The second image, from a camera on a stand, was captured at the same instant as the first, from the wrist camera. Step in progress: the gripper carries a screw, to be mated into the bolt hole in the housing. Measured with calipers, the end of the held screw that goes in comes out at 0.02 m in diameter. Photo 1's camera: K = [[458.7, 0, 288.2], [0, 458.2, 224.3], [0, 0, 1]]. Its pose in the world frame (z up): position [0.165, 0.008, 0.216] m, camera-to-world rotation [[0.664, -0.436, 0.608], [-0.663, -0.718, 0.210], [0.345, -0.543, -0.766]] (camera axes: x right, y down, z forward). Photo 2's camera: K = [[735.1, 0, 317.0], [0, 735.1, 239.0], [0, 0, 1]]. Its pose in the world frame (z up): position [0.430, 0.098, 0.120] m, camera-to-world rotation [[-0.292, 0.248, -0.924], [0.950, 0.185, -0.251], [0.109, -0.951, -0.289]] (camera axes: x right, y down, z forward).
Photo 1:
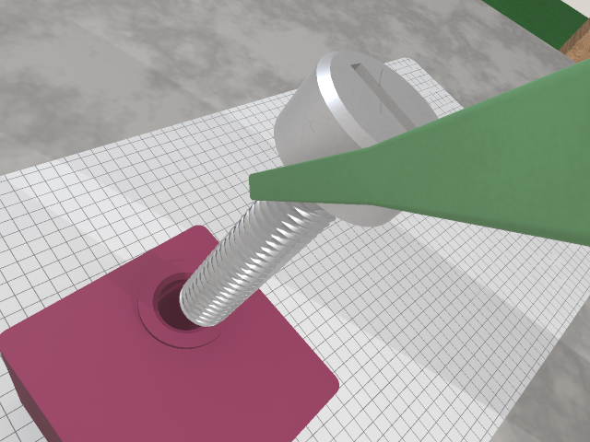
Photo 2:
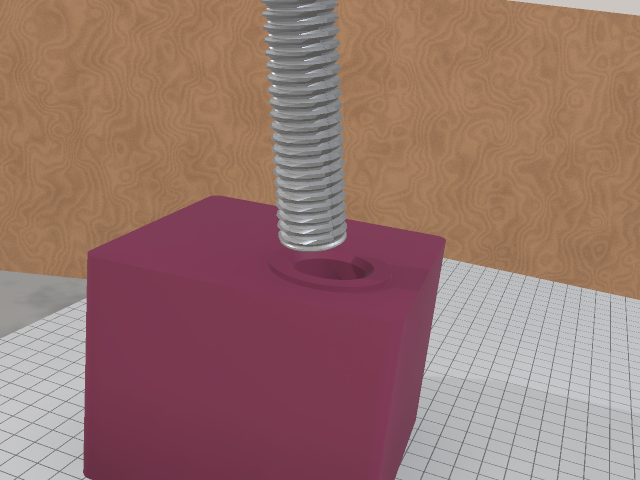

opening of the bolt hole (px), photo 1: [186, 301]
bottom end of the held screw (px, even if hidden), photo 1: [203, 302]
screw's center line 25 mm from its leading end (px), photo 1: [233, 272]
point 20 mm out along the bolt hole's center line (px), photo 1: [196, 278]
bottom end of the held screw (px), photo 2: [313, 238]
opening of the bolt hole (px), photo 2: [330, 264]
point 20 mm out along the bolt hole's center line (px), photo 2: [338, 197]
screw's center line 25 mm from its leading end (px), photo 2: [308, 155]
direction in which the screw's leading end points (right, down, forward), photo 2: [0.05, 0.91, 0.41]
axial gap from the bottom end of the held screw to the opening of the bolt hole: 0.007 m
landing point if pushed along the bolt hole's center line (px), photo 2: [310, 262]
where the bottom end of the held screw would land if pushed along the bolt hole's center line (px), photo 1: [199, 310]
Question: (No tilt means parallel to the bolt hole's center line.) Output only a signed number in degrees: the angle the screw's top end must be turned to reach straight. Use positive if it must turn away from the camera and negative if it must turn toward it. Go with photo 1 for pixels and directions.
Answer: -5.4
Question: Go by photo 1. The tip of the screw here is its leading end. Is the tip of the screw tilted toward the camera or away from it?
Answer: toward
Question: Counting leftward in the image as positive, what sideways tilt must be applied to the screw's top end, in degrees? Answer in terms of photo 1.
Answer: 10.4°
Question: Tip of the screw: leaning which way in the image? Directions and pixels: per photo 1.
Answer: Left
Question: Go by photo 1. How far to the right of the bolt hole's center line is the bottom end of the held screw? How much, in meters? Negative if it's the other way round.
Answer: 0.006
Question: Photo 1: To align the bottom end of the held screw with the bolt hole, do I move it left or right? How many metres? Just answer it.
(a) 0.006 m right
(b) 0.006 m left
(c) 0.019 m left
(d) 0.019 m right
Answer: b
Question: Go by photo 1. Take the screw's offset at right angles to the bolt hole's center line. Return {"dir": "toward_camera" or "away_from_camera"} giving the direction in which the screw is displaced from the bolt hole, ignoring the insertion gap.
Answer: {"dir": "toward_camera"}
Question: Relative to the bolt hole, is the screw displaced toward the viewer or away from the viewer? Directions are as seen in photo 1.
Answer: Toward the viewer
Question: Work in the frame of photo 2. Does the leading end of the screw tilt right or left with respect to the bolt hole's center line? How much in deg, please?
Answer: right, 8.7°
